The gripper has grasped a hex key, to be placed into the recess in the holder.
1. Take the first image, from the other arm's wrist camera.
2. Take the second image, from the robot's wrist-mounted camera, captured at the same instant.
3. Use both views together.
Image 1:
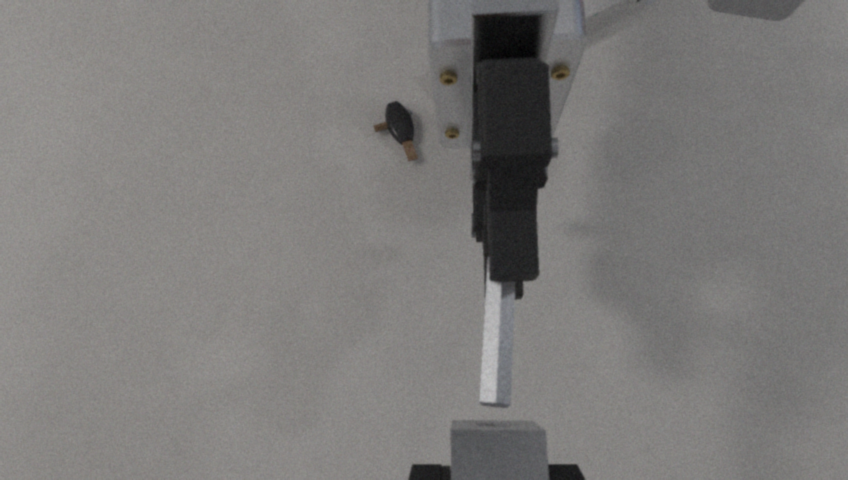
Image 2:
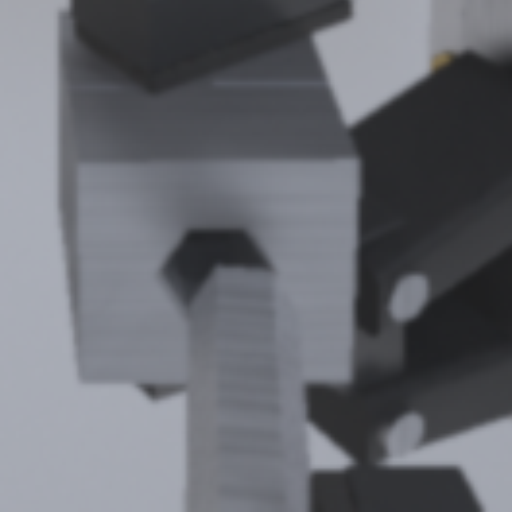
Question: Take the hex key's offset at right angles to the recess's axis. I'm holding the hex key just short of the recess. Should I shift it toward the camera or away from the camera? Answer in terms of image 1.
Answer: I should shift it away from the camera.

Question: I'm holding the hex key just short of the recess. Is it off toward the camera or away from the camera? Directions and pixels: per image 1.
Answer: It's off toward the camera.

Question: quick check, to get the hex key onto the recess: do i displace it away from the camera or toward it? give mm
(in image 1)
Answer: away from the camera, 1 mm

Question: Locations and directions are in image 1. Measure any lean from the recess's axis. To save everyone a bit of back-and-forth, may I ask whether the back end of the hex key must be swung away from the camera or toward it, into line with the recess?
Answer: Toward

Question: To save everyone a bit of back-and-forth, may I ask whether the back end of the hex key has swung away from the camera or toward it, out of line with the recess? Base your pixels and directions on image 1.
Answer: Away

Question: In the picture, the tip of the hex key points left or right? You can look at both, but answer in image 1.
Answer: left
